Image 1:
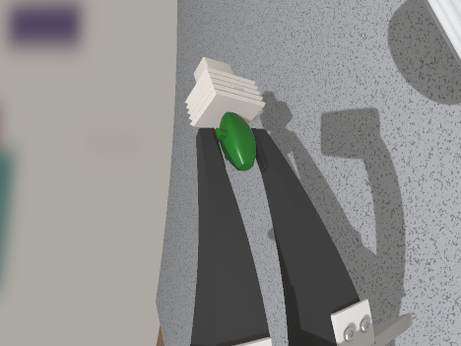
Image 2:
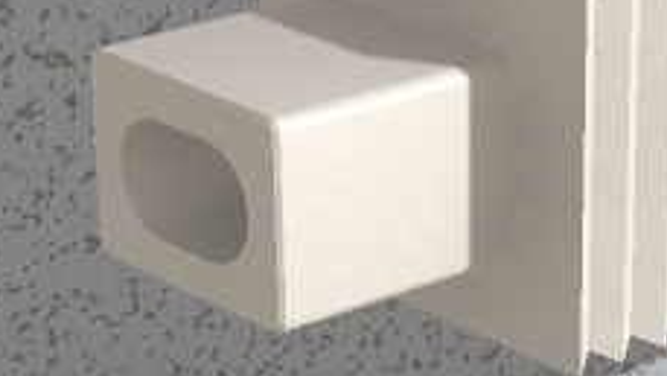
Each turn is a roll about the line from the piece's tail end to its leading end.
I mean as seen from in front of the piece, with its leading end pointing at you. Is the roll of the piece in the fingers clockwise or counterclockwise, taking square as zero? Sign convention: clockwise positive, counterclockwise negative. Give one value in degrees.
-13

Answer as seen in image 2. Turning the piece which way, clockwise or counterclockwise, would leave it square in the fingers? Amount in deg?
clockwise, 13°

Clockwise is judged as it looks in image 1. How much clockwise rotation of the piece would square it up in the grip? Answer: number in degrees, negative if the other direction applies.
-13

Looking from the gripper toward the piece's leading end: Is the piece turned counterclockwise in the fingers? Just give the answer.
no
